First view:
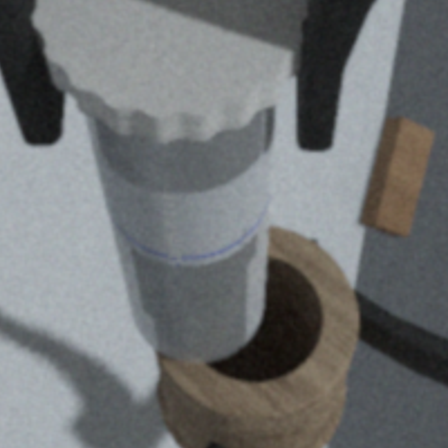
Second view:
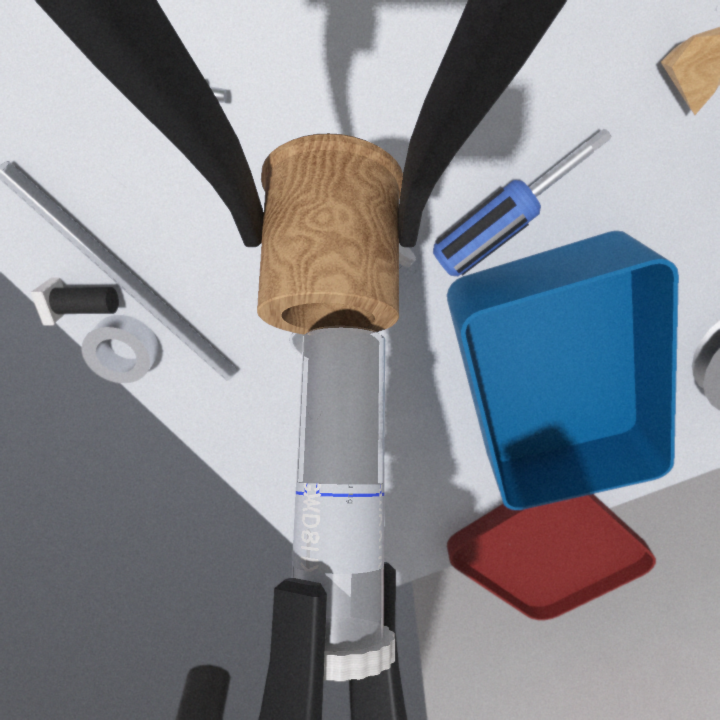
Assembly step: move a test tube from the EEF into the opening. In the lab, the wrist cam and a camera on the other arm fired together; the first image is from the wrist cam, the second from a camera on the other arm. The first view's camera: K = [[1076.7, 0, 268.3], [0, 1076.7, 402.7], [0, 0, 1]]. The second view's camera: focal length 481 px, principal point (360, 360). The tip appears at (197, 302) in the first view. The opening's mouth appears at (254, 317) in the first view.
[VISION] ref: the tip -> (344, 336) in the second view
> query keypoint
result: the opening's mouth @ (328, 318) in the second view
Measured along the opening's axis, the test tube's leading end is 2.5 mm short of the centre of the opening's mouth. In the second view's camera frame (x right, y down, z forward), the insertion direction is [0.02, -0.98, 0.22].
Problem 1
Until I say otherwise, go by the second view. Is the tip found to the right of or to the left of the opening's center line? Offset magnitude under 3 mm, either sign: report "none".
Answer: Right
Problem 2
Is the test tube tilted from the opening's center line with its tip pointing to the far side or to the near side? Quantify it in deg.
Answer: 0 deg
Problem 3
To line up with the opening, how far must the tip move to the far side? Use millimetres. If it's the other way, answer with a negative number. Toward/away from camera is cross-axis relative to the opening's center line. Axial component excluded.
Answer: -10.0
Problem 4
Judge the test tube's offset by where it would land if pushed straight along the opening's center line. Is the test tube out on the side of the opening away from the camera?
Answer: Yes
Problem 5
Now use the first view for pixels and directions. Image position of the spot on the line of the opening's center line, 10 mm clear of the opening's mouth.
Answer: (255, 296)
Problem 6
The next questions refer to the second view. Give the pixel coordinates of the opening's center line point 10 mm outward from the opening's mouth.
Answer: (327, 351)
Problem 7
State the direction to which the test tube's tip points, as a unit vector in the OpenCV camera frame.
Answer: [0.02, -0.97, 0.22]
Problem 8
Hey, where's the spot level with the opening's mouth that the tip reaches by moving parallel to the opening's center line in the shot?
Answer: (344, 328)
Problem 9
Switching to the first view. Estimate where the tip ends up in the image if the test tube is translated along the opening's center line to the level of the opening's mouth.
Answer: (197, 307)
